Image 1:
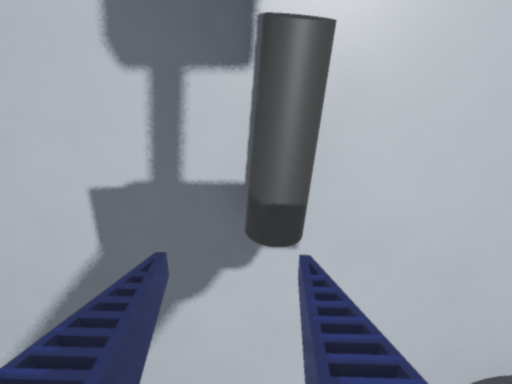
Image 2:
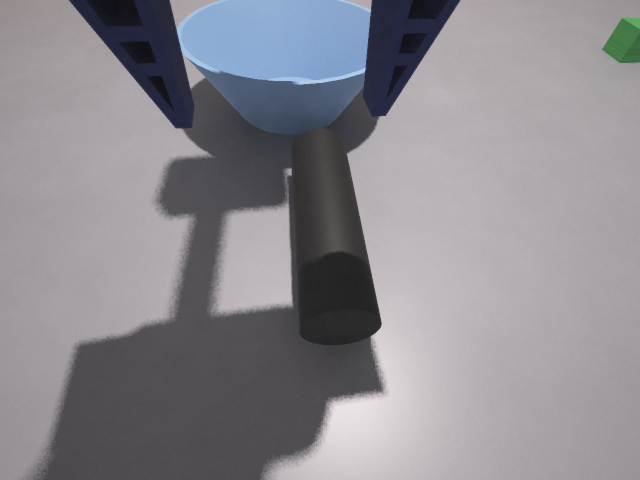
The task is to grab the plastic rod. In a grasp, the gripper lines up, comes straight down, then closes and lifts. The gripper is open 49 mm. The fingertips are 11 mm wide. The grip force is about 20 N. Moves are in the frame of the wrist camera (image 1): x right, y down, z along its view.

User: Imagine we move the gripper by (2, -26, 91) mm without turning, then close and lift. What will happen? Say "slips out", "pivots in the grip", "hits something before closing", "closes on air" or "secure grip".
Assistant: hits something before closing

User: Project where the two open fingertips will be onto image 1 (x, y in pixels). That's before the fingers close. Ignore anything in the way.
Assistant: (203, 194) and (286, 195)
